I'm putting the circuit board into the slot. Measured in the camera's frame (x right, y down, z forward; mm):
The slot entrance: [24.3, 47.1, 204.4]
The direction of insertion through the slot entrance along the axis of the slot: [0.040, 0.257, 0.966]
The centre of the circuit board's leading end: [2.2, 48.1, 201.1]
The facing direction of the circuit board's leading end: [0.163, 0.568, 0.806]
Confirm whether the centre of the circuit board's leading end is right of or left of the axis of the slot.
left
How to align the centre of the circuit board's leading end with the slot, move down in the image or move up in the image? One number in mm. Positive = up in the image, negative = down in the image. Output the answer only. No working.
1.8
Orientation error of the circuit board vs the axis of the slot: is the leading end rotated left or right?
right
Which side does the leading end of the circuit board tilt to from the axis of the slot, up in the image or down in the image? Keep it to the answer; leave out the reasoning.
down
